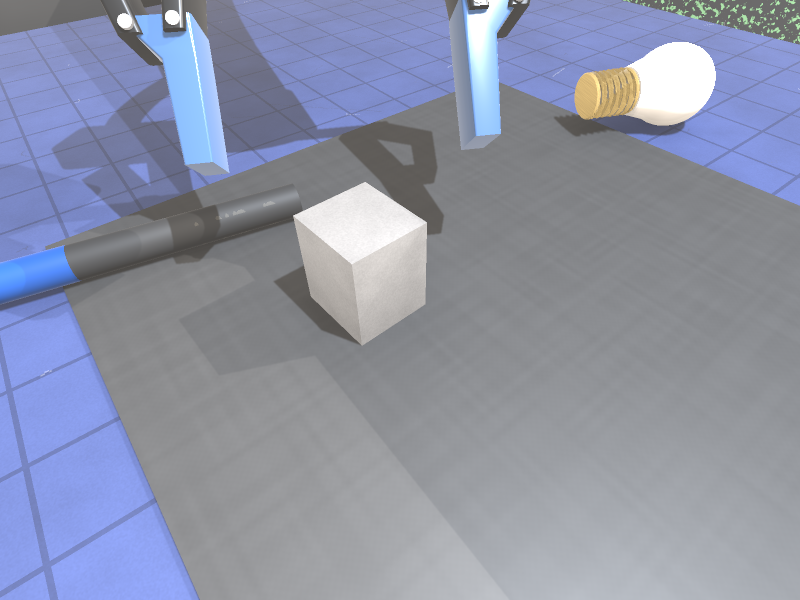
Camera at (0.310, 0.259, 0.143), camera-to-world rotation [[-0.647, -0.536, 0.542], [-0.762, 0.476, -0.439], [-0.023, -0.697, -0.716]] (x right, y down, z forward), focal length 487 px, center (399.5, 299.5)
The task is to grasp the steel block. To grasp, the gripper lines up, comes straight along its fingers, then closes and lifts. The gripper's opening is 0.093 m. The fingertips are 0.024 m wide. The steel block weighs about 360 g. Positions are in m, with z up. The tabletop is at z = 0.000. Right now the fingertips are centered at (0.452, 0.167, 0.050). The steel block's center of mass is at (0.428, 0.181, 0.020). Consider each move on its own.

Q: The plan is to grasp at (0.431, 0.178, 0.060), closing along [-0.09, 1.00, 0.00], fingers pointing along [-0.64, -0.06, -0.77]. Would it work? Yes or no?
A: No

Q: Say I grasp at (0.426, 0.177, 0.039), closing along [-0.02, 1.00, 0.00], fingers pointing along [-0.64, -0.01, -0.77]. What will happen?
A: It's held firmly, and lifts cleanly.

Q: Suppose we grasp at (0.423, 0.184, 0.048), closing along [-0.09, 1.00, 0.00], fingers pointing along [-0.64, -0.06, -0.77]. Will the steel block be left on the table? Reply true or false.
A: true

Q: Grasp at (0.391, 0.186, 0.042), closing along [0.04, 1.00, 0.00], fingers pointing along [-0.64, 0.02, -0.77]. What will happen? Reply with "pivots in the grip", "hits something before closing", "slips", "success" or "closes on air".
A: closes on air

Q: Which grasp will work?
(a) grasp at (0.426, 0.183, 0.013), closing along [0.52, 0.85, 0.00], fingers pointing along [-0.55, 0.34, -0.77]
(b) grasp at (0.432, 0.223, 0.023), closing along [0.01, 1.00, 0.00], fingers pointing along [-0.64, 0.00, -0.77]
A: (a)

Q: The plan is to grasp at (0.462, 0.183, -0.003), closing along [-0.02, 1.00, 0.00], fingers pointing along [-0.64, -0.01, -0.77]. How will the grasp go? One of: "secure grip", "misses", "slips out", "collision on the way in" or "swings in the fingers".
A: collision on the way in

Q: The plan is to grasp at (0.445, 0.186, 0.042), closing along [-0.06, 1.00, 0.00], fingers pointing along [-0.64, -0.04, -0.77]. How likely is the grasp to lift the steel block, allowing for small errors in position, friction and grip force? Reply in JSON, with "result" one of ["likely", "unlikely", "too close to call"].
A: {"result": "too close to call"}

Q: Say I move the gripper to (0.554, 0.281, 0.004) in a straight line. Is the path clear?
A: No.
